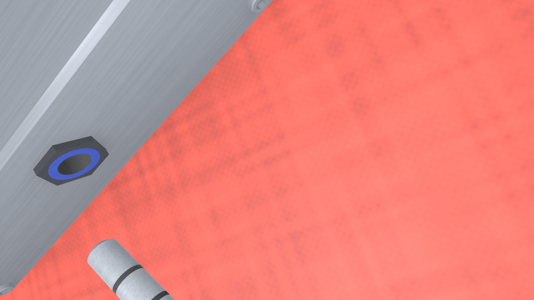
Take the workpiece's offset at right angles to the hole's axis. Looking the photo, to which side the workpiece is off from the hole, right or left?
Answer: Left
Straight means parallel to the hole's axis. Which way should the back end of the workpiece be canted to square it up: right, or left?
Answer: It should be canted left.
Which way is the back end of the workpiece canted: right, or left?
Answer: It's canted right.
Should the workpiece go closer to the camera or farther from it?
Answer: Closer
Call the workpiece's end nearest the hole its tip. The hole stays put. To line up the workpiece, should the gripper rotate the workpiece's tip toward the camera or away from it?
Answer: Rotate the tip 11° toward the camera.
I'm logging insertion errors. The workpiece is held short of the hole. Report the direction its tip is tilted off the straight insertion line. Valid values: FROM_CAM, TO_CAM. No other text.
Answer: FROM_CAM
